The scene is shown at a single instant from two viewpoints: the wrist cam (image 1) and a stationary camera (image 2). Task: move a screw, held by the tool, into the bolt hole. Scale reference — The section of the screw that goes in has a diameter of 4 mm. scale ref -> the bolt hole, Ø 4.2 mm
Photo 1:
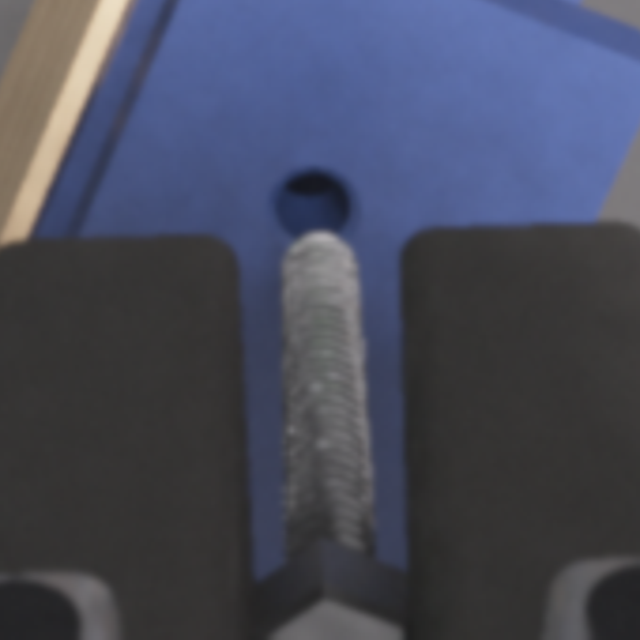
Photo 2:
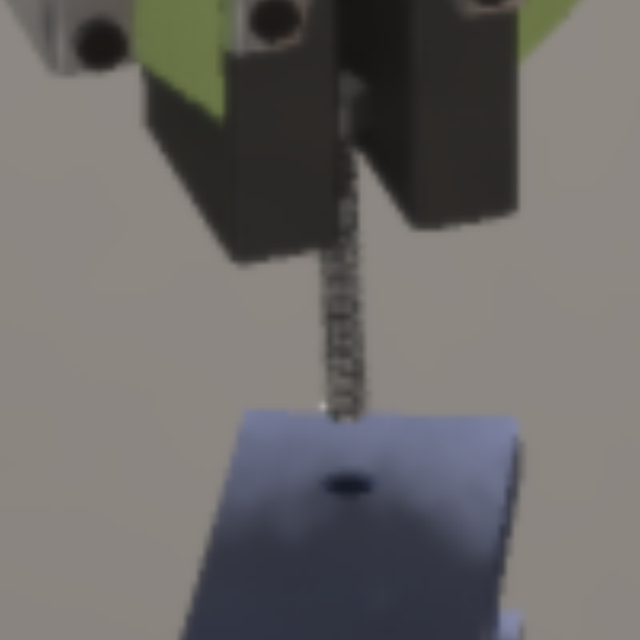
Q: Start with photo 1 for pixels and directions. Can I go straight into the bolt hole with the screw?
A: Not yet. Swing the screw's tail end 2° closer to the camera, pivoting on its tip. Then guide it straight in.
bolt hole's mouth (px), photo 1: (313, 211)
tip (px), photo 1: (319, 266)
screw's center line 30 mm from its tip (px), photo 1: (333, 623)
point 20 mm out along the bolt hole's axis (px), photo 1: (332, 388)
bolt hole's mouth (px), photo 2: (349, 482)
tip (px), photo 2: (347, 414)
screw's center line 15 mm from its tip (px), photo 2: (340, 268)
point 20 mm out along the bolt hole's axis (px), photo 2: (343, 285)
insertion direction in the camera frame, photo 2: [-0.03, 0.88, 0.47]
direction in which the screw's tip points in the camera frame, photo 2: [-0.02, 0.86, 0.51]
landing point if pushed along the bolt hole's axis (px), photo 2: (348, 482)
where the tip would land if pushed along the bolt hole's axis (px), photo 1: (313, 210)
